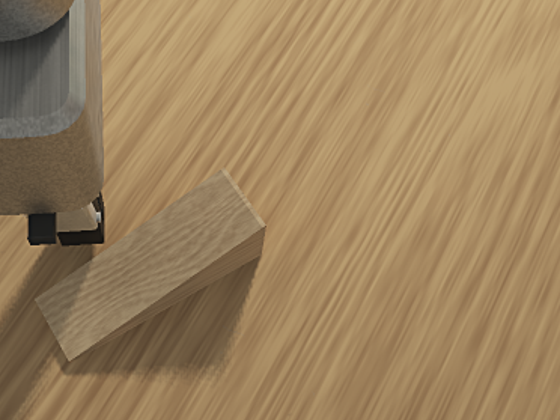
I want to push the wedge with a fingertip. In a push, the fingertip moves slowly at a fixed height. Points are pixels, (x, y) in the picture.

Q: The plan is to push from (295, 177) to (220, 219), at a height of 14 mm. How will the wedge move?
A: It slides along with almost no turn.
